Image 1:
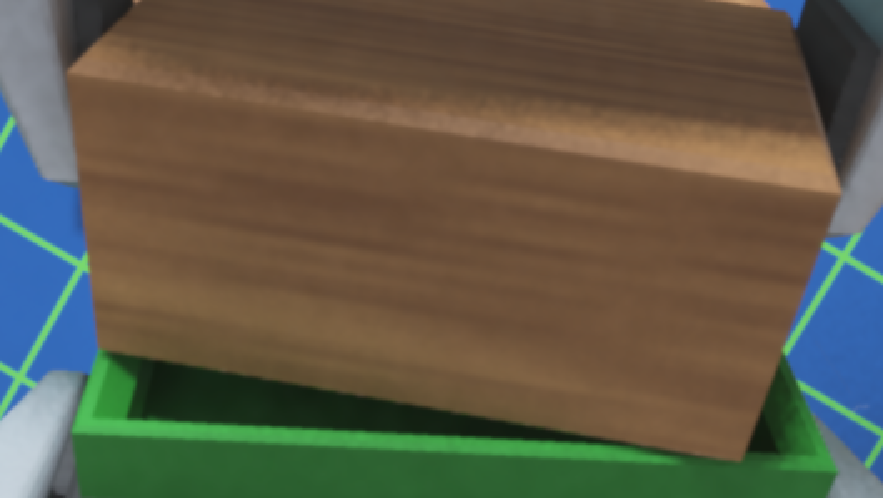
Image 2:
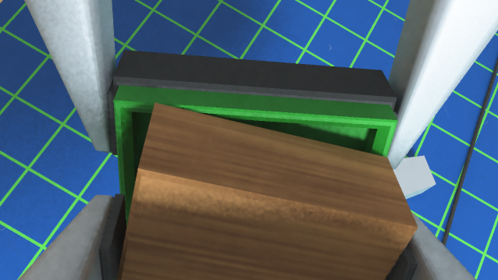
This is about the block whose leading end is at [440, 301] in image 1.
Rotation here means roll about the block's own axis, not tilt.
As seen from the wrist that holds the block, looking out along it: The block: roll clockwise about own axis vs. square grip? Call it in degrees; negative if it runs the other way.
11
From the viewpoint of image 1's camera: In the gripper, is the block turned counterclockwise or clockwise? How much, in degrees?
Clockwise, 11 degrees
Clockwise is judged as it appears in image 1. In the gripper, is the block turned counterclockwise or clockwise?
Clockwise
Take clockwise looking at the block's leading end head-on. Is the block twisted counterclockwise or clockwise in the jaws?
Counterclockwise
